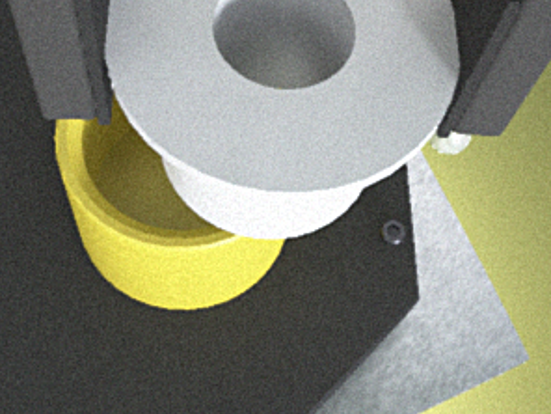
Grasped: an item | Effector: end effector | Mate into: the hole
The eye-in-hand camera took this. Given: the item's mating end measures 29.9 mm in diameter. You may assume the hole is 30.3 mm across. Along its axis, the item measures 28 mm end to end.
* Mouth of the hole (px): (181, 130)
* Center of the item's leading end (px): (267, 137)
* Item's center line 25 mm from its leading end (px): (282, 41)
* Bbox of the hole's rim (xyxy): [80, 44, 283, 225]
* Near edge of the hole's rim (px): (173, 224)
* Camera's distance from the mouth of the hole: 13.6 cm
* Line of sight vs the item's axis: 26.6°
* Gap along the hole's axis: 7.8 mm
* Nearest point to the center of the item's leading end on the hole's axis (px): (181, 104)
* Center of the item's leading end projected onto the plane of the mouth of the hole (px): (263, 161)
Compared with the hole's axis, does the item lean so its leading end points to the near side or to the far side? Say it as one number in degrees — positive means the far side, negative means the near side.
0.5
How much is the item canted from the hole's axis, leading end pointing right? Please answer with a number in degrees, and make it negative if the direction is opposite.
0.4
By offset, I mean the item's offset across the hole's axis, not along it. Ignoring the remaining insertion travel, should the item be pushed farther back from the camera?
Yes.
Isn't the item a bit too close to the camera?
Yes
